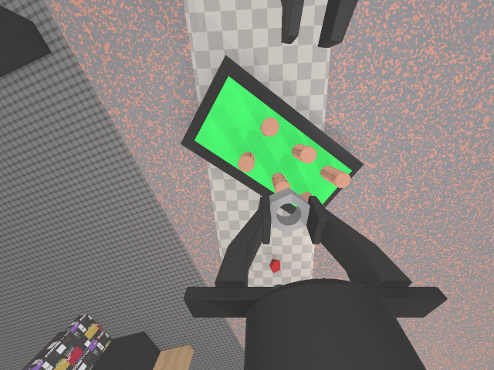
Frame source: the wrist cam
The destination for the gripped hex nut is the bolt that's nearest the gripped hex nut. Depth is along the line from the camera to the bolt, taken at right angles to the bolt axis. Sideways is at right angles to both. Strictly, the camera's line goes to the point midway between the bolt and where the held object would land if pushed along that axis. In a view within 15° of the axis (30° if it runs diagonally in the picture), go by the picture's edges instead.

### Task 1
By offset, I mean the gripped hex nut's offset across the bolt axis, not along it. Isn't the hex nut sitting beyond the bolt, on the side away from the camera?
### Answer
No
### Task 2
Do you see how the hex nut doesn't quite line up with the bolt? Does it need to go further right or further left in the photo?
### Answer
It needs to go further right.
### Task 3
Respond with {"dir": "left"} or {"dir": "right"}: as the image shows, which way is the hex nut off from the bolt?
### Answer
{"dir": "left"}
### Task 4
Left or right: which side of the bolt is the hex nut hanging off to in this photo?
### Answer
left
